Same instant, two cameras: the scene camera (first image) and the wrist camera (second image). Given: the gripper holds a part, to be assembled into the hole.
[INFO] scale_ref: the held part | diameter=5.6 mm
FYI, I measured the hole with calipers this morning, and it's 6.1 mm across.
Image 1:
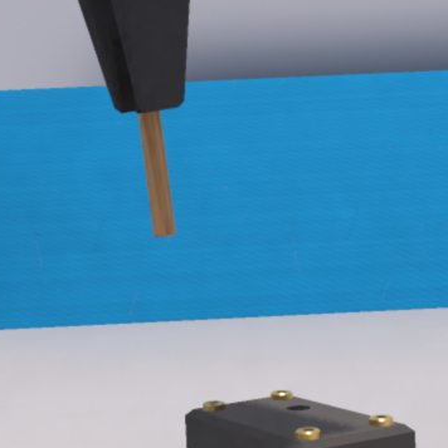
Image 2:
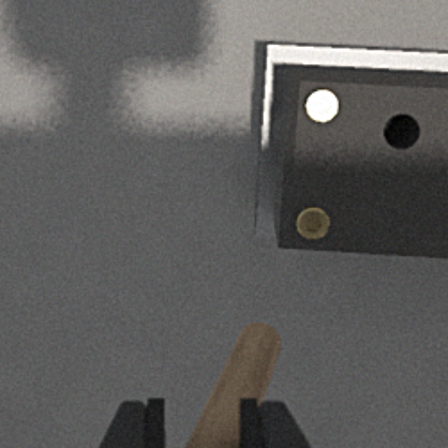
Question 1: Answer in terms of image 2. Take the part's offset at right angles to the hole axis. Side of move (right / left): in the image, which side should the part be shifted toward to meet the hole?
Right

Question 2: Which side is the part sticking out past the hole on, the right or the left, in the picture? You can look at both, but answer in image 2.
left

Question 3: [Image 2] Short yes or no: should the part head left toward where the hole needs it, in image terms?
No

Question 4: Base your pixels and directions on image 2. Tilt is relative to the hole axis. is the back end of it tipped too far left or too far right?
left

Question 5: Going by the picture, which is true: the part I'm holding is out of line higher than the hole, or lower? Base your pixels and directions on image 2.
lower

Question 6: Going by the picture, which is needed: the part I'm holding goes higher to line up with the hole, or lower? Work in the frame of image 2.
higher
